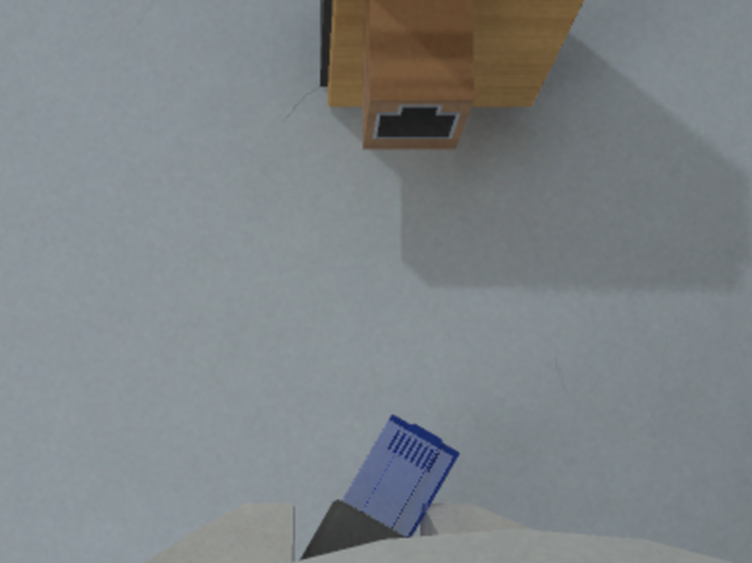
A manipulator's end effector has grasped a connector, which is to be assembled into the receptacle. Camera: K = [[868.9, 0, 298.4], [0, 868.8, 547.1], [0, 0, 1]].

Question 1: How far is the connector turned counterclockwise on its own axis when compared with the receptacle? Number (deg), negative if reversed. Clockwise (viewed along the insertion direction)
0.0
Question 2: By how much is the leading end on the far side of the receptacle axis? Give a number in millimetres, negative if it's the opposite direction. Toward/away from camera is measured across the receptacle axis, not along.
-11.0
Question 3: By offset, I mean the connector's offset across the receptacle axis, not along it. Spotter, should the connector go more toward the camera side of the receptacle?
No
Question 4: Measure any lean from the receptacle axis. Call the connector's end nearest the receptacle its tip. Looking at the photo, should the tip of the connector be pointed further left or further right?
It should be pointed further left.
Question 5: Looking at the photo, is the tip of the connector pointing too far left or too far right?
It's pointing too far right.
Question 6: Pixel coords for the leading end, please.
(423, 435)
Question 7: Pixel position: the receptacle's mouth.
(415, 126)
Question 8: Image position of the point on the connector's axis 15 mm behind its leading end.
(373, 521)
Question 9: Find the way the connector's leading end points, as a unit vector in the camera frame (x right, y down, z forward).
[0.50, -0.87, 0.00]
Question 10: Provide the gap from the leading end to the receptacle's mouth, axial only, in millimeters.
53.5 mm
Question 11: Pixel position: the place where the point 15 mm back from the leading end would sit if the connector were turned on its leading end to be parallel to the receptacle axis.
(424, 534)
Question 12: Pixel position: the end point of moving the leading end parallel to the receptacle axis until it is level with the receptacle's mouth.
(421, 88)
